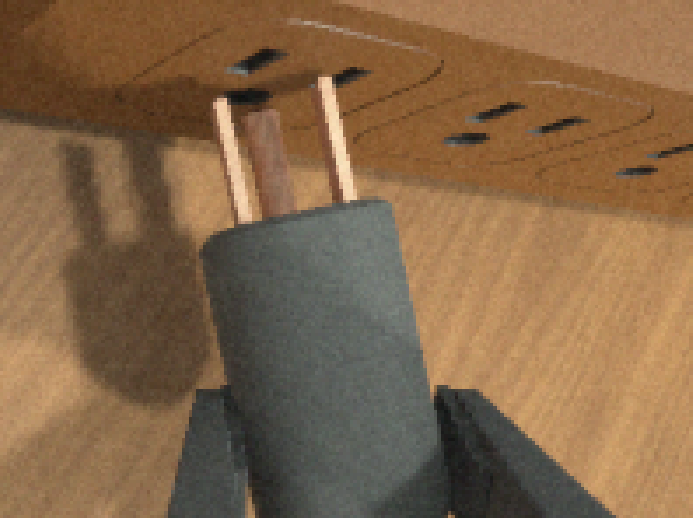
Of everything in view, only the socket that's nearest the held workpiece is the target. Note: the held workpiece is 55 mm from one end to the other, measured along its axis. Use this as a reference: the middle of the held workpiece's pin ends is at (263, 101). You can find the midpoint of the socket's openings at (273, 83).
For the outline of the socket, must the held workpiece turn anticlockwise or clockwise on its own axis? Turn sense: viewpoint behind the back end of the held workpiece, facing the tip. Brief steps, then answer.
Across its tip, its midline runs from (209, 112) to (318, 89)
Matched to the socket, that would run from (218, 104) to (306, 97)
So it's rolled about 31° anticlockwise
So: clockwise
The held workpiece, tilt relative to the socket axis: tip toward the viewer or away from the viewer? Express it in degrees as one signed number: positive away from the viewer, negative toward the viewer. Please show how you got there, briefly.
If it were straight, the held workpiece would be seen about 72° from end-on
It's seen about 79° from end-on
Its back end leans 79 - 72 = 7° away from the viewer, so its tip points toward the viewer
So: -7
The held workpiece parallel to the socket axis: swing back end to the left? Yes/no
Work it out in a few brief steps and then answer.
Tip at (263, 101)
50 mm back along its center line: (345, 485)
If it were straight, that would be at (272, 498)
The difference has a component of 74.4 px to the right
At about 8.07 px/mm, that's 74.4 / 8.07 = 9.2 mm
Its back end leans asin(9.2 / 50) = 11° that way, so its tip points to the left
So: yes
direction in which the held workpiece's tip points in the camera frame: [-0.21, -0.98, -0.02]
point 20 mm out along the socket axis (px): (277, 242)
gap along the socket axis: 1.2 mm
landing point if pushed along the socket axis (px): (263, 91)
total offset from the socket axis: 3.0 mm
